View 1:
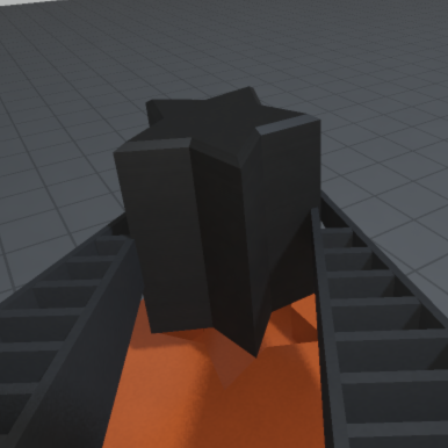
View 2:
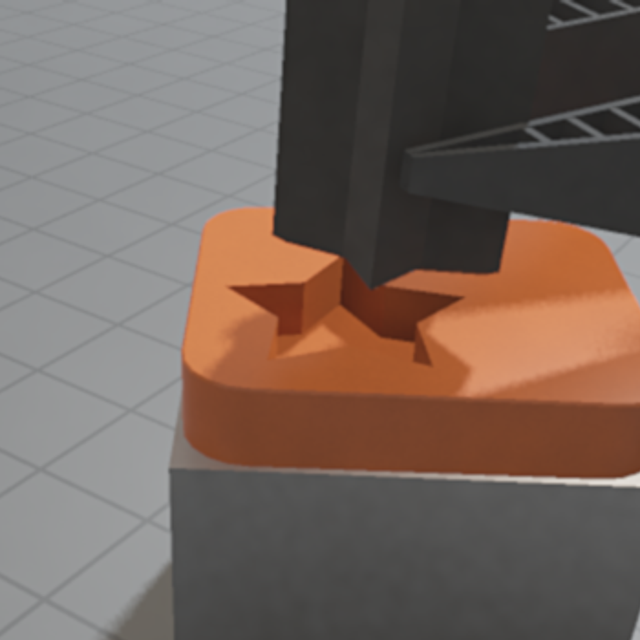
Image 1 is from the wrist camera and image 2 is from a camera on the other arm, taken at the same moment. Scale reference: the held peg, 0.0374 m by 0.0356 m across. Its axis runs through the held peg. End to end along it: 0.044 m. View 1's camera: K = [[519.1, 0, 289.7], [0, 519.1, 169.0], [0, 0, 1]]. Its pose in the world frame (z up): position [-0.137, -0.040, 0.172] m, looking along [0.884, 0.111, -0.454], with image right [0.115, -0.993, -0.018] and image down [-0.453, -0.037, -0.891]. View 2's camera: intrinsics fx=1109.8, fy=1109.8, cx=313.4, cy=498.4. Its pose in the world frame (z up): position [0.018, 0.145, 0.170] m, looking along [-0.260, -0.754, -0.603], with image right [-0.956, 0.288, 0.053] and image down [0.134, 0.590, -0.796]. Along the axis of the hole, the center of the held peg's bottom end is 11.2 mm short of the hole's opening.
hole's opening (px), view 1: [242, 314]
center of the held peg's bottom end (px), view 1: [233, 297]
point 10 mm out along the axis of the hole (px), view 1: [240, 282]
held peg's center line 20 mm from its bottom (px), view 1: [226, 223]
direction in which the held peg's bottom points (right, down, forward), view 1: [0.03, 0.88, 0.47]
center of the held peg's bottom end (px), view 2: [389, 245]
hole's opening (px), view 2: [347, 310]
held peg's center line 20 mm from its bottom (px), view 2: [404, 125]
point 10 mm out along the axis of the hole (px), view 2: [351, 255]
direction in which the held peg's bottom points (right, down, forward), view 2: [-0.08, 0.79, 0.60]
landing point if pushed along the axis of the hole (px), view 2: [383, 306]
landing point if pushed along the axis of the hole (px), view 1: [237, 334]
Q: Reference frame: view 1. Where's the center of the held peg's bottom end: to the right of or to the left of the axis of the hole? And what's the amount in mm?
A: 1.7 mm left
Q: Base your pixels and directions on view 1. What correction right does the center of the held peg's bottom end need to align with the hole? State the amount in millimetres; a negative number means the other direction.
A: 1.7
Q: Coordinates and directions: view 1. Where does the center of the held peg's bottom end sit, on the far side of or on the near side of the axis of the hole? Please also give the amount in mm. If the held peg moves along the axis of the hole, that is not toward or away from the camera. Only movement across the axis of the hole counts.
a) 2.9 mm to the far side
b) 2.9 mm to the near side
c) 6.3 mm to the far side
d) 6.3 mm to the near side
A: d
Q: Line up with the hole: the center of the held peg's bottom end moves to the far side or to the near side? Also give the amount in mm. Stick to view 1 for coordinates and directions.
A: 6.3 mm to the far side
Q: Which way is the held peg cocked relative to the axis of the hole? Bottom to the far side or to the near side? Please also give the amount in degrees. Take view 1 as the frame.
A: 1.2° to the far side
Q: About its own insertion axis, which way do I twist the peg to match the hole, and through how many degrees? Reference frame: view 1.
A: Clockwise, through 23.5 degrees.
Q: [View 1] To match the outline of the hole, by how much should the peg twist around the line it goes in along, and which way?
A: Clockwise, 23.5°.
